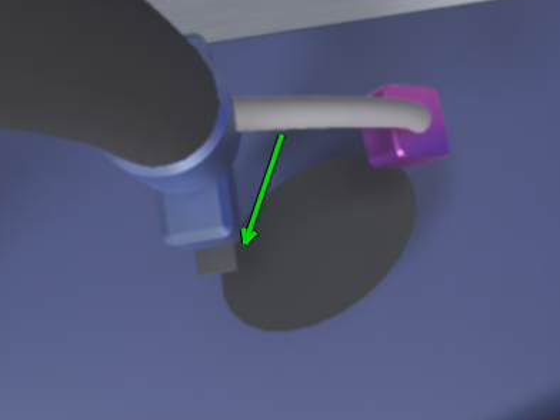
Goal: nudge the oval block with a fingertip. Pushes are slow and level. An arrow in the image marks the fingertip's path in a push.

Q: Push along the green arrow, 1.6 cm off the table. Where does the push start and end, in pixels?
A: From (281, 135) to (245, 242)

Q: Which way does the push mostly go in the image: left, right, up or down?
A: down

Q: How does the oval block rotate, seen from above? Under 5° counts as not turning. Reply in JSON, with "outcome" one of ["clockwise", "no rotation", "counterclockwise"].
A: {"outcome": "counterclockwise"}
